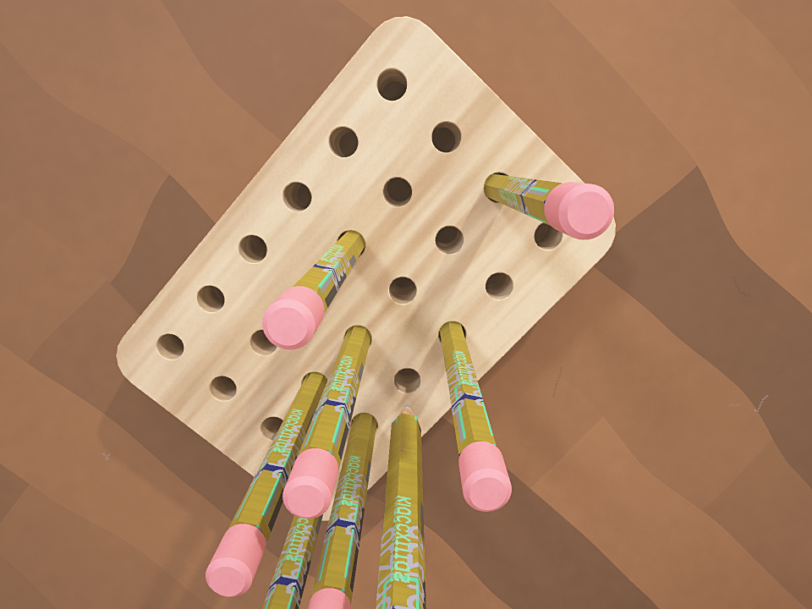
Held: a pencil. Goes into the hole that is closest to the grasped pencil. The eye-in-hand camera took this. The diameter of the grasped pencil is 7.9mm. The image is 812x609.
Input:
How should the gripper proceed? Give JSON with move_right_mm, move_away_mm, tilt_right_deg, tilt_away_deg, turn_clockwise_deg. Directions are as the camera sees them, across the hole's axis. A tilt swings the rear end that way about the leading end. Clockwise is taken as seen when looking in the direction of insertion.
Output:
{"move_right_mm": -0.1, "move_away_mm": 0.1, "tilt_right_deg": 0, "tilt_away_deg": 0, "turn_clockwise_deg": 0}
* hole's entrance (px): (407, 380)
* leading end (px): (406, 405)
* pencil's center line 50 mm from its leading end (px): (403, 513)
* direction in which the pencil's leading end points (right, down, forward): [0.00, -0.25, 0.97]
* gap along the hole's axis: 18.7 mm
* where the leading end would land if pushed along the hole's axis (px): (407, 380)
